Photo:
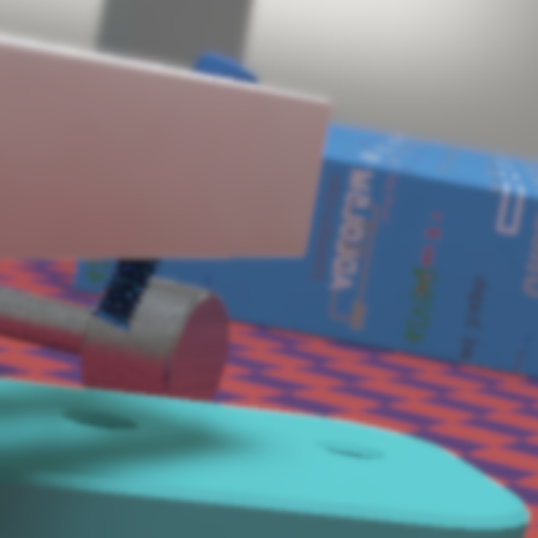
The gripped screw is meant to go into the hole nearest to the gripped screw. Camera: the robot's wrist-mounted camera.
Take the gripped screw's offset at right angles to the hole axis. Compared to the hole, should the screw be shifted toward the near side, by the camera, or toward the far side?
Toward the far side, 1.9 mm.

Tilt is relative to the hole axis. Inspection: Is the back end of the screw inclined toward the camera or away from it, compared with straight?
The back end is inclined 12° away from the camera.

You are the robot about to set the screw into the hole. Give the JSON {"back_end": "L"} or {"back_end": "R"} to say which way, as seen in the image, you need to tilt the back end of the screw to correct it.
{"back_end": "L"}

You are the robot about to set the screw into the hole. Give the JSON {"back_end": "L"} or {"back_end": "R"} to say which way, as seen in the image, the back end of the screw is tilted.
{"back_end": "R"}

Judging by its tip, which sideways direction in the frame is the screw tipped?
Left
